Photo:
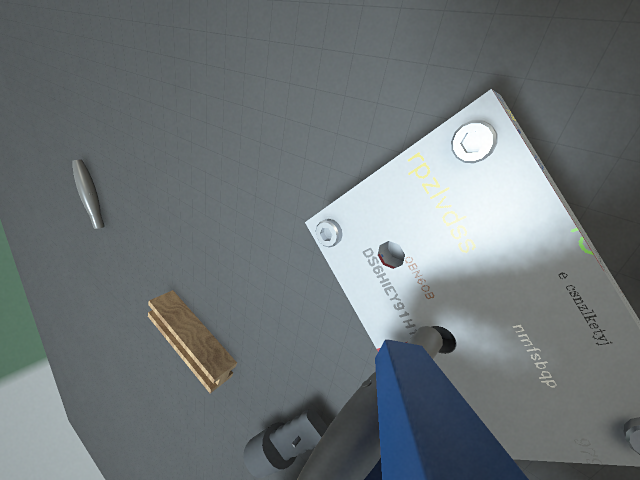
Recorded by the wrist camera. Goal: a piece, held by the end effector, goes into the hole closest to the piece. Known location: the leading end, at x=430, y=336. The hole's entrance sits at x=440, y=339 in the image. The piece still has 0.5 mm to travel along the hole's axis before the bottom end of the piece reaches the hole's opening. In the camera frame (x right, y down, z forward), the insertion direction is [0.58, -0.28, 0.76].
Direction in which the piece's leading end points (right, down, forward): [0.66, -0.36, 0.66]
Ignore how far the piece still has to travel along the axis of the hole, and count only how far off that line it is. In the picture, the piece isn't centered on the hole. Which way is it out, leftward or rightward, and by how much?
Leftward, 1.9 mm
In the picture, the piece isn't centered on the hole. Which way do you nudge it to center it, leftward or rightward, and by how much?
Rightward, 1.9 mm
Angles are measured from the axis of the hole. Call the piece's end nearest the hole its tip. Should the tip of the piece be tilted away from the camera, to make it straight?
Yes
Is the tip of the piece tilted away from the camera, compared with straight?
No
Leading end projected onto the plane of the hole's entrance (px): x=431, y=335
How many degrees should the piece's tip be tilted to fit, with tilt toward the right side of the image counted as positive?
-4°
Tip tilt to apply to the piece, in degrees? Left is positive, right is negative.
+4°
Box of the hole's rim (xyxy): [425, 326, 455, 353]
